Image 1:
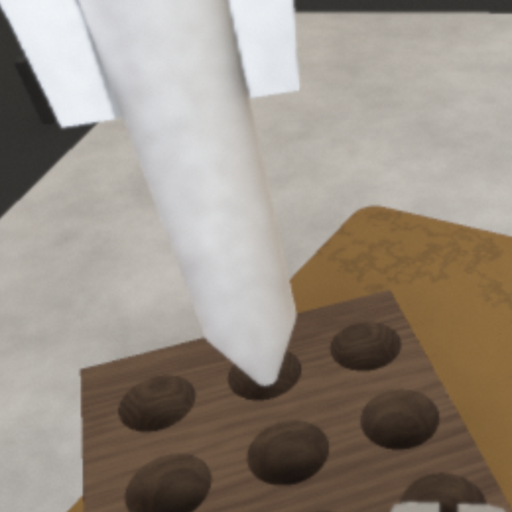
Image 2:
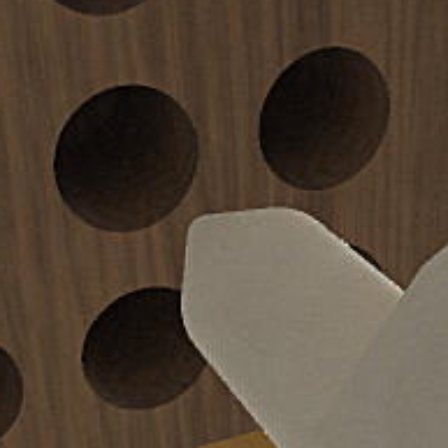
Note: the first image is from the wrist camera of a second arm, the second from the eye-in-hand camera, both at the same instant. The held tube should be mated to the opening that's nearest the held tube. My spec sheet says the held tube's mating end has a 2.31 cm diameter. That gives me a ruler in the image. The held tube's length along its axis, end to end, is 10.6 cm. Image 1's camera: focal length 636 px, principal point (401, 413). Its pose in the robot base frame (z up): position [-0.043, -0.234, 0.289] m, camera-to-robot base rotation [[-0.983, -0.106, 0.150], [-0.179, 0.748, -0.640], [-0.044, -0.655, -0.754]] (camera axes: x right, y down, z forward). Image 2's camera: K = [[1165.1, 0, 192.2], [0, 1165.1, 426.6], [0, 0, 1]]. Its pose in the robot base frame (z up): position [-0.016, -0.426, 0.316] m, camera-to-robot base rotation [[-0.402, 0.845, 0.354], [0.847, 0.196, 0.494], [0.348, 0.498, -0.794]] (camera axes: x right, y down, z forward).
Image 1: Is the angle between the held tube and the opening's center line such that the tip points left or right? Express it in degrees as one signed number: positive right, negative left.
0.0
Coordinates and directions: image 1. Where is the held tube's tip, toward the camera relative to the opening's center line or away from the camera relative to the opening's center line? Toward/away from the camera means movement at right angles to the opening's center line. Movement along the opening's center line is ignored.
Toward
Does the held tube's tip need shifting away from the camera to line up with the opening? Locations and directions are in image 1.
Yes
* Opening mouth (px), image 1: (288, 451)
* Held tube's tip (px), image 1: (266, 377)
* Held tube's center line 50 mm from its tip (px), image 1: (218, 213)
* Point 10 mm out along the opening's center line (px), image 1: (282, 431)
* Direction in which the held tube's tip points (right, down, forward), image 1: [0.04, 0.65, 0.76]
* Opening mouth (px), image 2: (127, 161)
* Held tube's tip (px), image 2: (205, 233)
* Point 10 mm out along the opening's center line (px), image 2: (146, 180)
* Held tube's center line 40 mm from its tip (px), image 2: (327, 355)
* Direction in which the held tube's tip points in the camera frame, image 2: [-0.35, -0.50, 0.79]
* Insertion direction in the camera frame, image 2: [-0.35, -0.50, 0.79]
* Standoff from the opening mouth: 34 mm
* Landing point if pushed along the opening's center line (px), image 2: (133, 159)
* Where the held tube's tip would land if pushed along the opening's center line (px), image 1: (289, 454)
